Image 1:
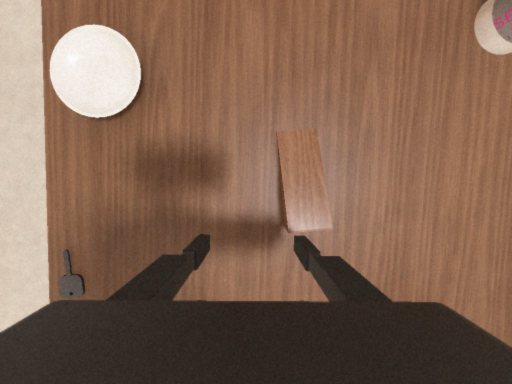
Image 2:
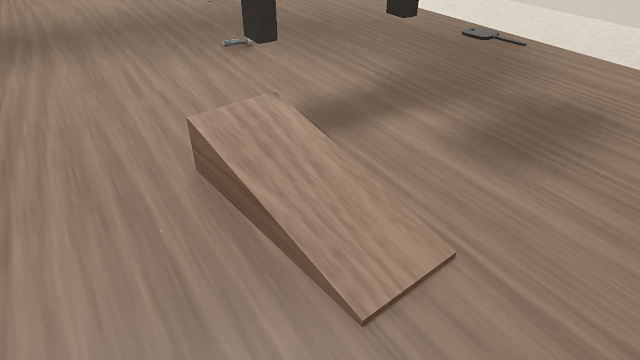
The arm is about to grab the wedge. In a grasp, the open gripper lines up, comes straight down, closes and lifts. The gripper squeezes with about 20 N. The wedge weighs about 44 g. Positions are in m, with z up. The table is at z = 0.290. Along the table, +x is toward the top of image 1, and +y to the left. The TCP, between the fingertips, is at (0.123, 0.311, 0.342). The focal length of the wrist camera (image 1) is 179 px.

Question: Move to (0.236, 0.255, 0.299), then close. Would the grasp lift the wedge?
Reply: No

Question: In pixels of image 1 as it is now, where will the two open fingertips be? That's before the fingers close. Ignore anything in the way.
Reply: (270, 125) and (337, 127)
